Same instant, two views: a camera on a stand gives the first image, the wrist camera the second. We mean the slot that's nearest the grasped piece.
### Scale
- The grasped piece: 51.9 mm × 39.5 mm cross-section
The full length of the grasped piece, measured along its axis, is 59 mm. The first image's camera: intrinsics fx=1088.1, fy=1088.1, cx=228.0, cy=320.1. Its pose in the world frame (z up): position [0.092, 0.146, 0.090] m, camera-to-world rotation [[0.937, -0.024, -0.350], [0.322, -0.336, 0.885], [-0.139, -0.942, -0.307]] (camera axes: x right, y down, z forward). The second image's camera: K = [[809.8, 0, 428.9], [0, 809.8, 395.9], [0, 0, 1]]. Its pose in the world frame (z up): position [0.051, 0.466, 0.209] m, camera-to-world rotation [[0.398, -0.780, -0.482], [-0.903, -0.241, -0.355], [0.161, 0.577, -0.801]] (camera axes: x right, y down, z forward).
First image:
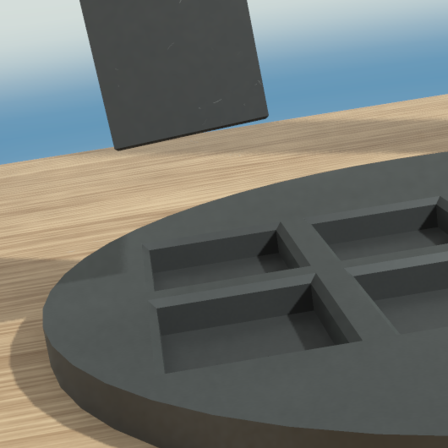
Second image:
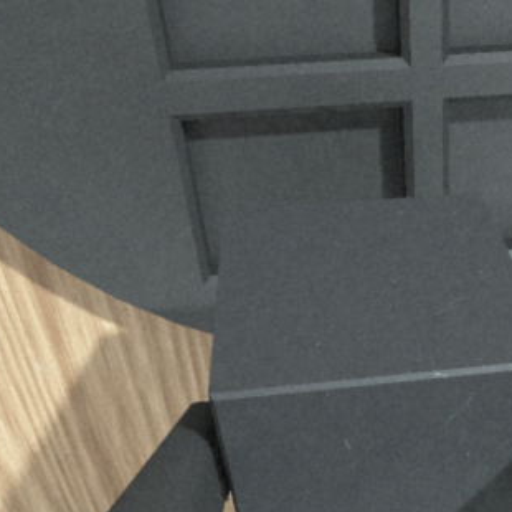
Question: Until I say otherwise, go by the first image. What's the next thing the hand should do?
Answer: Swing the grasped piece's rear end 4 degrees right, pivoting on its leading end. Shift the grasped piece 3.9 mm right and 10.7 mm to the far side. Then guide it straight in.
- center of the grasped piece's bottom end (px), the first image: [186, 123]
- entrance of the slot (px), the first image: [219, 253]
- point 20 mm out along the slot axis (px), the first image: [209, 187]
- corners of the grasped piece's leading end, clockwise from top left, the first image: [117, 126], [243, 99], [266, 118], [118, 151]
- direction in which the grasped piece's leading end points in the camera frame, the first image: [0.20, 0.93, 0.30]
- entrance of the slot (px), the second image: [302, 197]
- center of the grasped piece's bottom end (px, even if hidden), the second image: [360, 283]
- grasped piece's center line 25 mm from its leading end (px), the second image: [371, 350]
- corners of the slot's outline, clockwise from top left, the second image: [179, 123], [404, 109], [409, 261], [209, 279]
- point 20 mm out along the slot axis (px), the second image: [305, 230]
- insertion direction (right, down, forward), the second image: [-0.16, -0.58, 0.80]
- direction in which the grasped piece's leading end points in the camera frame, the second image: [-0.16, -0.63, 0.76]
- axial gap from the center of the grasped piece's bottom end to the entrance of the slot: 40.4 mm
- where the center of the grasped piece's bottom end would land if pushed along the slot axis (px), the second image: [345, 210]
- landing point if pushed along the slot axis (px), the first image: [207, 265]
